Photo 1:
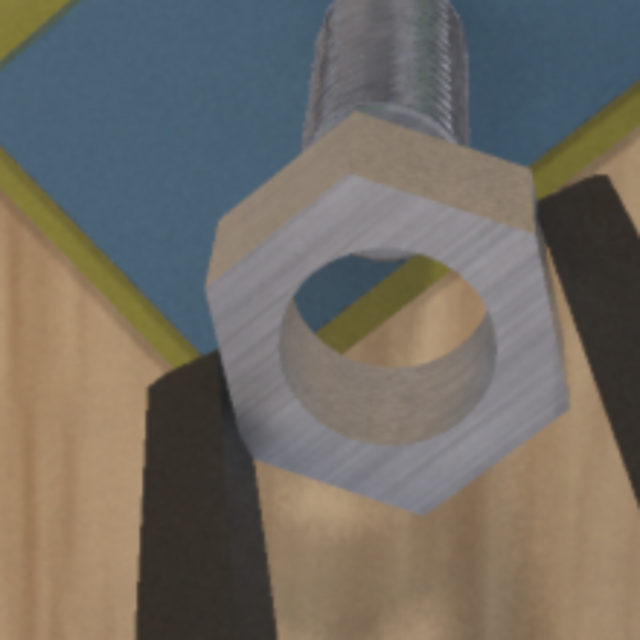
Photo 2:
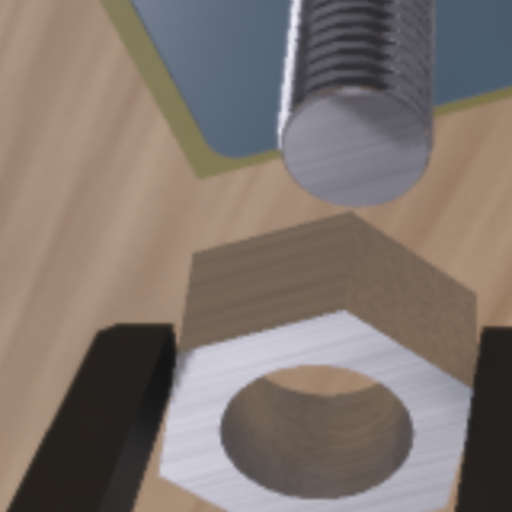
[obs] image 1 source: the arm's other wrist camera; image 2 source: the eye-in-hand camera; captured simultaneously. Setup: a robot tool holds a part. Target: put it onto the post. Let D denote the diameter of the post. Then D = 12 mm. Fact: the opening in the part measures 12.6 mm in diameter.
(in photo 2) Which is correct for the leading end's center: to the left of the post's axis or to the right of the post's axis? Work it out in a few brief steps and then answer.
Leading end at (324, 330), post at (355, 151)
Gap along the axis ≈ 18.9 mm
Pushed straight on, it lands at (337, 164)
Its miss has a component of 17.3 px left
Scale that way ≈ 13.17 px/mm
Offset = 17.3 / 13.17 = 1.3 mm
Answer: left

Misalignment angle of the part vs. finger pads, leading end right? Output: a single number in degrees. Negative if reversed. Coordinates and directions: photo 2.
-5

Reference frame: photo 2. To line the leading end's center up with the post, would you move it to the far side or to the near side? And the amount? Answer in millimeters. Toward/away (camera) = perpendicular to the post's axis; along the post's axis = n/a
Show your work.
Photo 2: leading end at (324, 330), post at (355, 151)
Photo 1: leading end at (390, 275), post at (383, 185)
Let g be the gap along the axis, d the offset away from photo 2's camera, and s the offset to the right in photo 2
s ≈ -1.3 mm
In photo 2 it looks 12.5 mm out along the axis: 0.61 g + 0.79 d + 0.01 s = 12.5
In photo 1 it looks 5.5 mm out along the axis: 0.37 g - 0.87 d + 0.32 s = 5.5
Solving: g = 18.9 mm, d = 1.2 mm
Answer: near side, 1.2 mm

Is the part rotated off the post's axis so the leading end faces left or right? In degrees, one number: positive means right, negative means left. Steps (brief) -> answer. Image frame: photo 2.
Leading end at (324, 330)
10 mm back along its center line: (317, 432)
If it were straight, that would be at (316, 432)
The difference has a component of 0.7 px right
At about 15.43 px/mm, that's 0.7 / 15.43 = 0.0 mm
Its tail end leans asin(0.0 / 10) = 0° that way
Answer: 0
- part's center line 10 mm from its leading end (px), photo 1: (387, 346)
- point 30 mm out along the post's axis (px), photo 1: (372, 379)
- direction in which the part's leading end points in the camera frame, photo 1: [0.13, -0.31, 0.94]
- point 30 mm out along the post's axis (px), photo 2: (337, 432)
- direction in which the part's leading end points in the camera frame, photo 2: [-0.09, -0.64, 0.76]
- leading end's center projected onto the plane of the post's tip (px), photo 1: (396, 162)

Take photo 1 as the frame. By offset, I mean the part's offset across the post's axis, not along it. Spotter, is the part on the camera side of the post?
Yes

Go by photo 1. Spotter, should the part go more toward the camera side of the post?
No

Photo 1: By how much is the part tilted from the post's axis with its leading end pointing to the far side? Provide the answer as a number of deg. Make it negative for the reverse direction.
0

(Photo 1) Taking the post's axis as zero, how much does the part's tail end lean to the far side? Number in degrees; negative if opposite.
0
